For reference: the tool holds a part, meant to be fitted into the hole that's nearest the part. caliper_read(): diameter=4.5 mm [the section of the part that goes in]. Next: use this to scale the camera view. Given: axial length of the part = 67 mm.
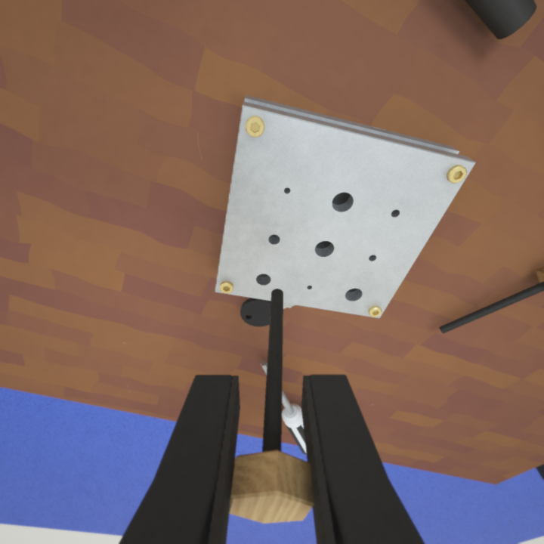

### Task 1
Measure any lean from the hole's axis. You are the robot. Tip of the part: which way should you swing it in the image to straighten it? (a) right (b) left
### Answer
b

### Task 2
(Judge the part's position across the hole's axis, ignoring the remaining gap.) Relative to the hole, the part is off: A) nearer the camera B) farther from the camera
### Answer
B

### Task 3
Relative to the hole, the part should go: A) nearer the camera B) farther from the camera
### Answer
A

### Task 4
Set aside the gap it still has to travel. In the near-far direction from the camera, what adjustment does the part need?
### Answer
Move it nearer the camera.

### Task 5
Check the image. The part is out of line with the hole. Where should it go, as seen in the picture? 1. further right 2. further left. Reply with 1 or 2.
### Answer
2
